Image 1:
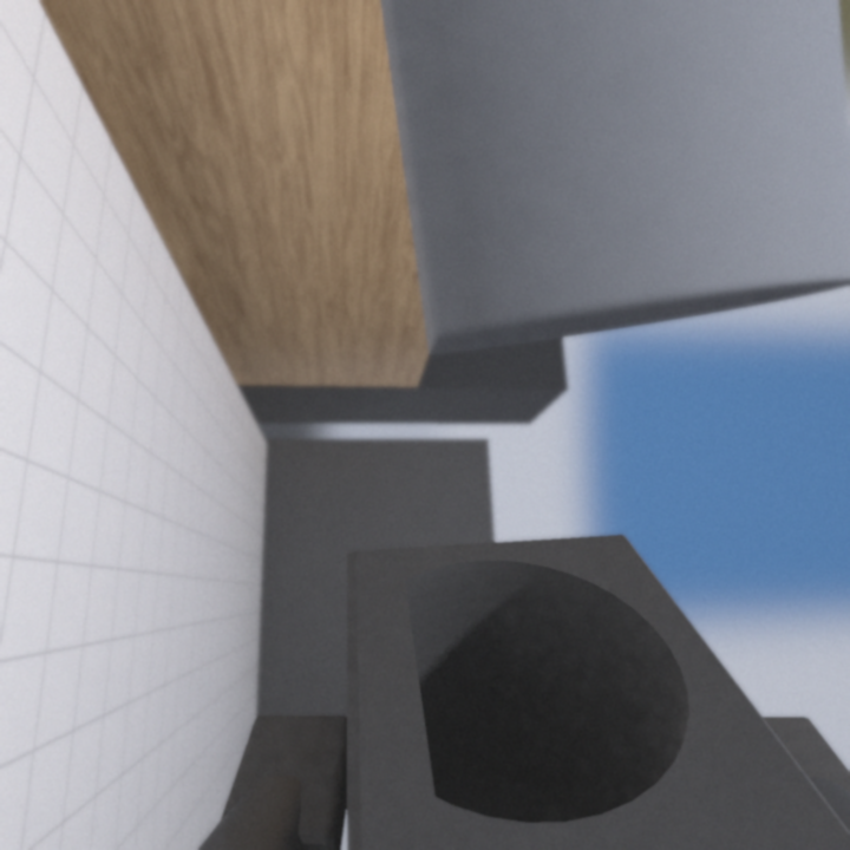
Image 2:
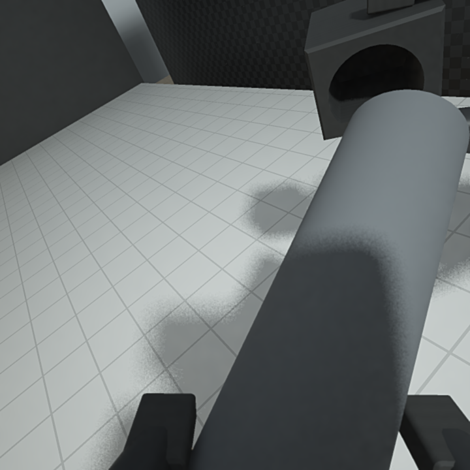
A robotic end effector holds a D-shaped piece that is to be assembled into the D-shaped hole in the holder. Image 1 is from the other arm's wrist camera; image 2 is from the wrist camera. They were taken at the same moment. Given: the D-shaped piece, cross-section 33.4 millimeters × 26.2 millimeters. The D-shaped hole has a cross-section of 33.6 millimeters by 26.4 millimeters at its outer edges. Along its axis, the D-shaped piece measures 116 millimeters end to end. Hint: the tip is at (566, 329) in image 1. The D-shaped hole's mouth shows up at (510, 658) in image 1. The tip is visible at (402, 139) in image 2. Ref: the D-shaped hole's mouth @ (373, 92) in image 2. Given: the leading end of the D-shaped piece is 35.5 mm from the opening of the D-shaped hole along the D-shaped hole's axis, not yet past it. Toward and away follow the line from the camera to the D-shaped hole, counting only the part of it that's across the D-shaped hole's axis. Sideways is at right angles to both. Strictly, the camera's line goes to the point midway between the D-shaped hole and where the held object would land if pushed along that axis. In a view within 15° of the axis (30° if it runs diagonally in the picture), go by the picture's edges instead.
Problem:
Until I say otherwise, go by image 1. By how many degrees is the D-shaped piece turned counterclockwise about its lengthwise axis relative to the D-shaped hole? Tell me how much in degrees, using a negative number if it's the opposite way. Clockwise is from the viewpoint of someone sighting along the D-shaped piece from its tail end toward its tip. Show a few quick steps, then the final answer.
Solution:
Across its tip, its midline runs from (381, 355) to (753, 303)
Matched to the D-shaped hole, that would run from (380, 354) to (743, 305)
So it's rolled about 5° clockwise
So: -5
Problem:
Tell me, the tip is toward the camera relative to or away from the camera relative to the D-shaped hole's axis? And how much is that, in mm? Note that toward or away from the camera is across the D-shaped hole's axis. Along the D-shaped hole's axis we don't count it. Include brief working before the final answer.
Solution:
Image 1: tip at (566, 329), D-shaped hole at (510, 658)
Image 2: tip at (402, 139), D-shaped hole at (373, 92)
Let g be the gap along the axis, d the offset away from image 1's camera, and s the offset to the right in image 1
s ≈ 2.1 mm
In image 1 it looks 21.9 mm out along the axis: 0.73 g + 0.69 d - 0.02 s = 21.9
In image 2 it looks 6.0 mm across the axis (right is positive): -0.93 d + 0.36 s = 6.0
Solving: g = 35.4 mm, d = -5.6 mm
So: Toward, 5.6 mm
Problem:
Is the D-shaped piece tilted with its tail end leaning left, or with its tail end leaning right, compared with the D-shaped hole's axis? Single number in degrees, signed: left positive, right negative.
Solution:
12
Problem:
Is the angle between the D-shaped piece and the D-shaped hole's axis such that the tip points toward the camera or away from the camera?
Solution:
Toward
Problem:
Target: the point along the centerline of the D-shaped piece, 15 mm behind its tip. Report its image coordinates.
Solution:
(540, 108)
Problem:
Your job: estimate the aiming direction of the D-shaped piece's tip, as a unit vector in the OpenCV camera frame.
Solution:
[0.14, 0.99, 0.08]
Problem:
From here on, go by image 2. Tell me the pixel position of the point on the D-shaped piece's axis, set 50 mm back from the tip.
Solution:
(351, 278)
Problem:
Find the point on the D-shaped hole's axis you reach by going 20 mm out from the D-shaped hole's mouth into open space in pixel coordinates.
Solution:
(377, 119)
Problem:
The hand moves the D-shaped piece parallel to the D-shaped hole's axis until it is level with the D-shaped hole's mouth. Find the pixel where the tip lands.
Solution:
(391, 87)
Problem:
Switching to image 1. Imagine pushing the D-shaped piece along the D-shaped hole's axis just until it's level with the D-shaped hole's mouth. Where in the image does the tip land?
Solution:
(529, 706)
